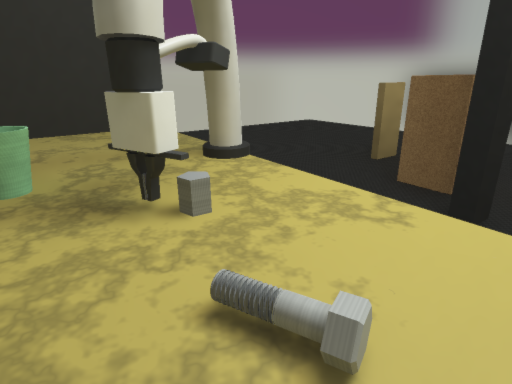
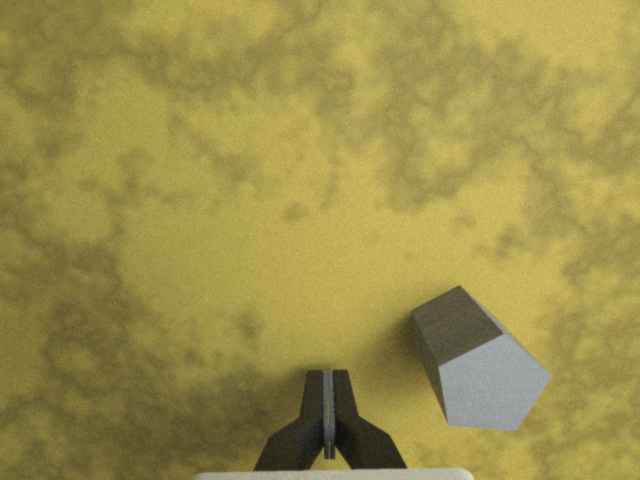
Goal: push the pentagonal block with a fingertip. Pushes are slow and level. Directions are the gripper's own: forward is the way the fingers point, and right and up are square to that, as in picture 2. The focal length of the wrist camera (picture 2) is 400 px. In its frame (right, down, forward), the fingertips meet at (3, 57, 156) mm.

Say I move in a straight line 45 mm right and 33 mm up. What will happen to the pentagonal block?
It slides, and turns clockwise by about 45° (seen from above).

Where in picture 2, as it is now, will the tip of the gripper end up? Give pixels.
(449, 303)
